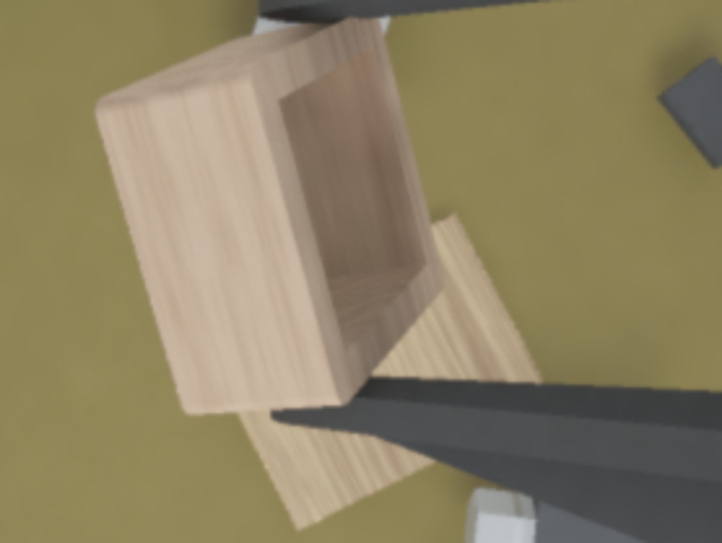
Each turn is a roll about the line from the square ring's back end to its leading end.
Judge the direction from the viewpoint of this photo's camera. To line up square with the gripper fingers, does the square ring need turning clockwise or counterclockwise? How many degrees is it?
16 degrees clockwise
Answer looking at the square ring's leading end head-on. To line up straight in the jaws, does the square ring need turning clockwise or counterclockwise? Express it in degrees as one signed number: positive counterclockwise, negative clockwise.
16
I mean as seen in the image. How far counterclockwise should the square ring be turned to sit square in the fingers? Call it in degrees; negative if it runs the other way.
-16
